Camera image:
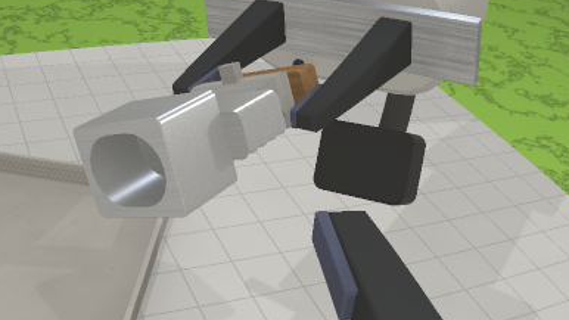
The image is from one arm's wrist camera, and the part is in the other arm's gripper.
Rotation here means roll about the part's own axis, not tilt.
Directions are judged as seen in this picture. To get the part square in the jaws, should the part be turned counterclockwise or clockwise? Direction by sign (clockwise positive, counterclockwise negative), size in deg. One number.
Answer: +18
